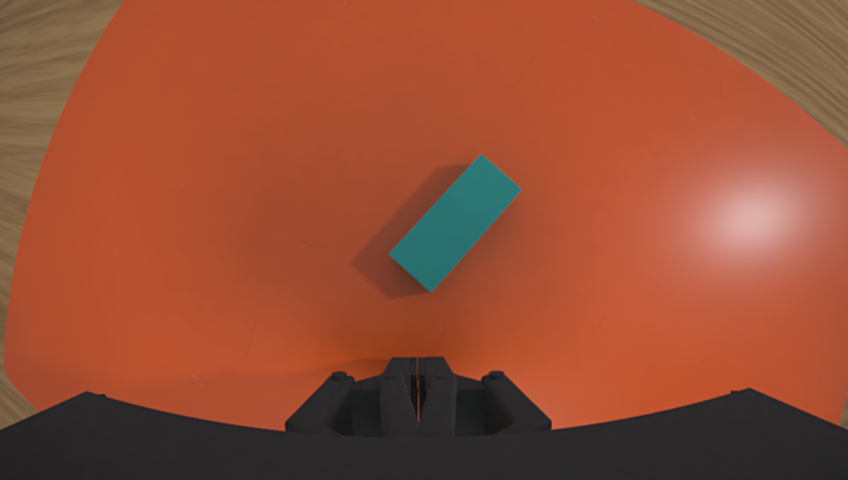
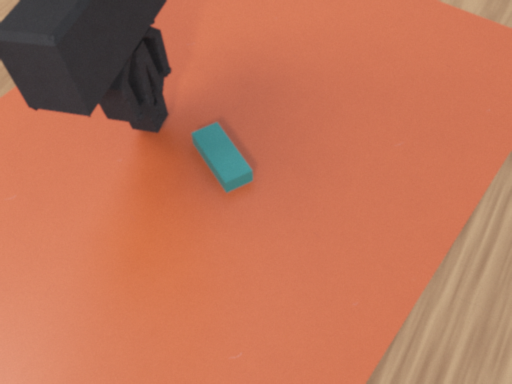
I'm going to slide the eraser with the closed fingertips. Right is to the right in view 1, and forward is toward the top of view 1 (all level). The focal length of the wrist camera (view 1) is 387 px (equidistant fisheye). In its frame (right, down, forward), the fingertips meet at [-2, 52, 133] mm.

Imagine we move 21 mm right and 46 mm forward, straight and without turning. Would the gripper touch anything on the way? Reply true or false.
true

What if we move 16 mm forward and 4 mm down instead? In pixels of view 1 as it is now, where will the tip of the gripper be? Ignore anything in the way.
[417, 340]

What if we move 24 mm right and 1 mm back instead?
[484, 385]

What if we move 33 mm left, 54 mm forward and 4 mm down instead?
[331, 234]
